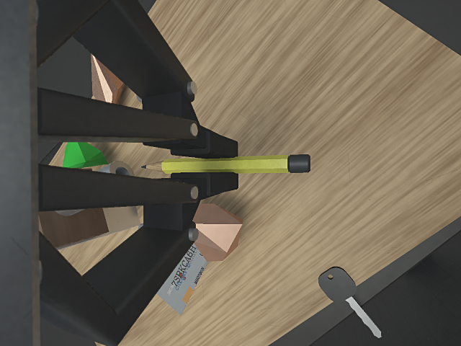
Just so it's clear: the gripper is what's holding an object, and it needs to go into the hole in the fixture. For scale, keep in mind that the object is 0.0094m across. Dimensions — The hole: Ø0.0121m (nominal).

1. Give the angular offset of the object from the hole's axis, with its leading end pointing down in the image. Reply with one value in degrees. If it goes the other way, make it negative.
-19
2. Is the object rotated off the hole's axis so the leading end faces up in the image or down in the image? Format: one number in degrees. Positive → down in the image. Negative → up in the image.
-19
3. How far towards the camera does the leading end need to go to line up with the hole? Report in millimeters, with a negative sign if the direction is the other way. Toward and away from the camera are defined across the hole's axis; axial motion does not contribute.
-0.3
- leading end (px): (141,167)
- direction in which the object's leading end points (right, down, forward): [-0.93, 0.01, 0.36]
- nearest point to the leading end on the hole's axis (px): (141,165)
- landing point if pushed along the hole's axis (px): (123,175)
